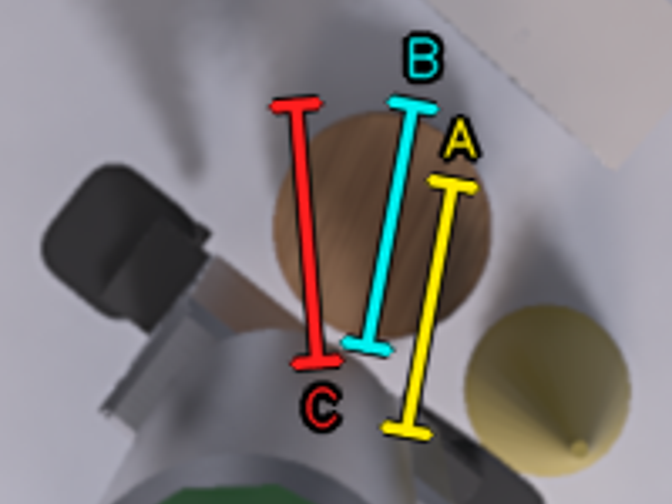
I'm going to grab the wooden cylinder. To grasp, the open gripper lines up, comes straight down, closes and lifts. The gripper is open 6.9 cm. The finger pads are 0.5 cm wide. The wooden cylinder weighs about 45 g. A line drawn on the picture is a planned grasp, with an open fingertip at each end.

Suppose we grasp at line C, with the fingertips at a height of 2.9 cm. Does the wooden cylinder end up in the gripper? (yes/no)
no
